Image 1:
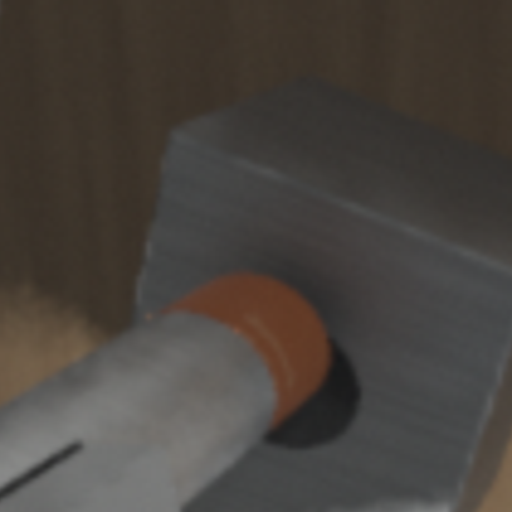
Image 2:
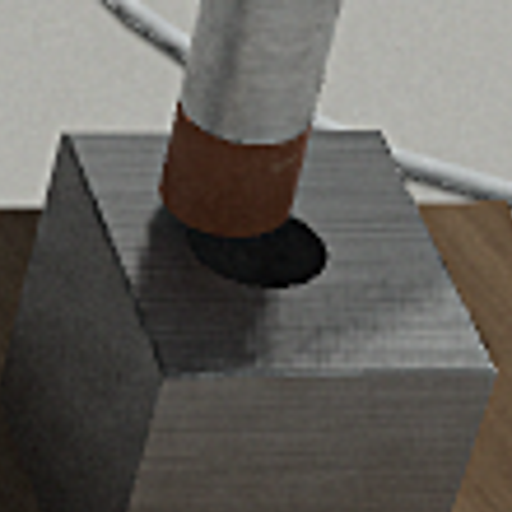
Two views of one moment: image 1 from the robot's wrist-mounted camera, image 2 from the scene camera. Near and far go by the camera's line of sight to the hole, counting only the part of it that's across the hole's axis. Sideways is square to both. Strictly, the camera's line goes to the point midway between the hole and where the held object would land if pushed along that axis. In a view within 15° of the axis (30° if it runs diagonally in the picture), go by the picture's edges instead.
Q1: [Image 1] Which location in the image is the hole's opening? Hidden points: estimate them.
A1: (286, 383)
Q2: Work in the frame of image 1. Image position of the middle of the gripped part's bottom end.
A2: (260, 340)
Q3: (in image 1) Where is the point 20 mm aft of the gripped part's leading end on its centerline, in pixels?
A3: (153, 417)
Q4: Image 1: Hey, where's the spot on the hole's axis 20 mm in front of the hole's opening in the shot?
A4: (199, 464)
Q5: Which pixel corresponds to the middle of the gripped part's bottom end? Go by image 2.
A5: (225, 198)
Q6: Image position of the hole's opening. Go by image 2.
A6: (257, 245)
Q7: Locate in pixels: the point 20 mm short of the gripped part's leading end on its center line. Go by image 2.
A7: (260, 43)
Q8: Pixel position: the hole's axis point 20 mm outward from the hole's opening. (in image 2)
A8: (301, 88)
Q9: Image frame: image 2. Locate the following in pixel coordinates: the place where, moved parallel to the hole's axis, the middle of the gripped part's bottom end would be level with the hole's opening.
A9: (219, 217)
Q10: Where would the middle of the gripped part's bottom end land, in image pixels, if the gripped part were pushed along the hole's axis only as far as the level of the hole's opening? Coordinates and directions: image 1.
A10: (270, 331)
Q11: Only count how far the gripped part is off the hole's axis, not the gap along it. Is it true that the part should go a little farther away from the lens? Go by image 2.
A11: No
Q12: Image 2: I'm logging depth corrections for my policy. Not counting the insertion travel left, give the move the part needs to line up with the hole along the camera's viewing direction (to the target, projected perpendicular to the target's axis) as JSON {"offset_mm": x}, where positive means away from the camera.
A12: {"offset_mm": -3.4}
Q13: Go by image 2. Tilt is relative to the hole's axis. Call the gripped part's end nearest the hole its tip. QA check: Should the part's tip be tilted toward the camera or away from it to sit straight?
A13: The tip should be tilted 2° toward the camera.
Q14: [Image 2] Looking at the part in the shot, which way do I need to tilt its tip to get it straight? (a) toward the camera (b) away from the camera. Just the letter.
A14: a
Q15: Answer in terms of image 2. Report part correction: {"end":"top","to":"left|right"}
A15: {"end":"top","to":"right"}
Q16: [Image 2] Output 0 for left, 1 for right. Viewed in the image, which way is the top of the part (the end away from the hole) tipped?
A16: 0
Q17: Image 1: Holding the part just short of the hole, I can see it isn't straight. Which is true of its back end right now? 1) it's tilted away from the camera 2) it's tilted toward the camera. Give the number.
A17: 1
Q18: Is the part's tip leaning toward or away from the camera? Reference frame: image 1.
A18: It's leaning toward the camera.
